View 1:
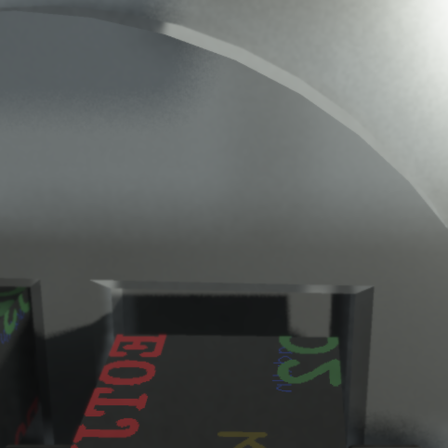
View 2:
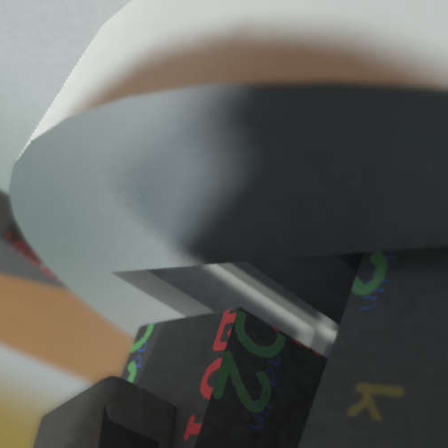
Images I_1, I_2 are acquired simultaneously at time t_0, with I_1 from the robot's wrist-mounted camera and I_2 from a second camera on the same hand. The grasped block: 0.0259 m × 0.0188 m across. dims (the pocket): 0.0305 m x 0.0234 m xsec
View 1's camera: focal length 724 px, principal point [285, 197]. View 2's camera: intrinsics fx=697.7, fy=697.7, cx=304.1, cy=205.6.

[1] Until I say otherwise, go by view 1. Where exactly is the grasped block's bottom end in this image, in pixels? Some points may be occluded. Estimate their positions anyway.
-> [230, 397]
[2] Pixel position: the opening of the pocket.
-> [232, 382]
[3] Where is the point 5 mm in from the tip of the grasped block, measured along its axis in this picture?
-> [226, 425]
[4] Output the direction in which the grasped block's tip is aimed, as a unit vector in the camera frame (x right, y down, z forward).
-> [0.02, -0.40, 0.92]
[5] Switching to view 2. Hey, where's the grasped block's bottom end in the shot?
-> [270, 359]
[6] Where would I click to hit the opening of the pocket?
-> [278, 336]
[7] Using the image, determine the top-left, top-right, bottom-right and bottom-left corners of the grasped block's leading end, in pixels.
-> [147, 323], [240, 307], [392, 395], [293, 398]
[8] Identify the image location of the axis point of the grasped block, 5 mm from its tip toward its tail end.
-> [259, 400]
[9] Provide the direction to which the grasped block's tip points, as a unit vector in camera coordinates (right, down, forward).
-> [0.24, -0.84, 0.49]
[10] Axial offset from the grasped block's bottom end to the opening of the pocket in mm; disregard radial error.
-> 3.0 mm
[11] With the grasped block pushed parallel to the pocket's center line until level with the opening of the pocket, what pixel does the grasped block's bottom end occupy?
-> [279, 336]
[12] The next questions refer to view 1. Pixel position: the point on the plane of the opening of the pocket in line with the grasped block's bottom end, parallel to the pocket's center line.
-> [232, 383]
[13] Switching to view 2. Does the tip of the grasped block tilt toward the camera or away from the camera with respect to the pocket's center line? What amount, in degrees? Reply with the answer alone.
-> away, 4°
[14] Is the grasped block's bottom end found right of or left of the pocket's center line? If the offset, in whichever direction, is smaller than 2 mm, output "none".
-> none
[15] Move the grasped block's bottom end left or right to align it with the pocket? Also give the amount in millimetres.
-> left, 0.1 mm
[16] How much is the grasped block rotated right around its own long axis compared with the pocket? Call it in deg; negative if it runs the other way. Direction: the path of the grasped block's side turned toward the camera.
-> -1
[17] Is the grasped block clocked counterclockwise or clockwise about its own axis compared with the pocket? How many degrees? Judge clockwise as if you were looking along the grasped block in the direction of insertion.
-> counterclockwise, 1°
